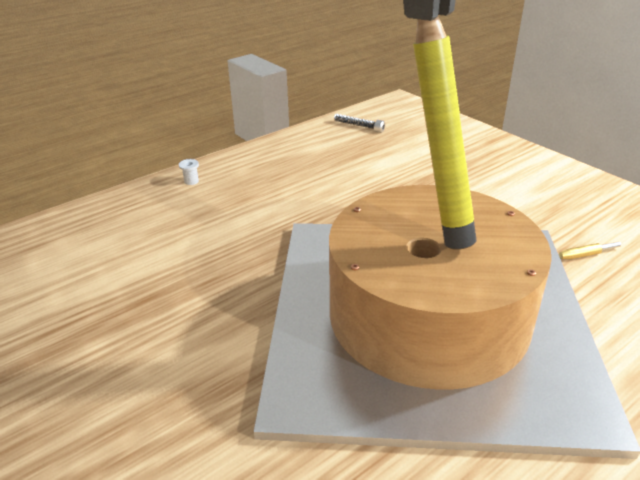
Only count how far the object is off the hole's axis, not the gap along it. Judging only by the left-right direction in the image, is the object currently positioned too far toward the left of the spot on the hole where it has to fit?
No
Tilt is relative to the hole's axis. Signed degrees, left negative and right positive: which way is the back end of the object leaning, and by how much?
-15°
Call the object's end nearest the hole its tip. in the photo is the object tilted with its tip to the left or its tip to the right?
right
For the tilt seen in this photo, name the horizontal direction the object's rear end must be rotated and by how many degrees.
Right, 15°
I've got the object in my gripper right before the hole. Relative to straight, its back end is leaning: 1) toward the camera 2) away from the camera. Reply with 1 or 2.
2
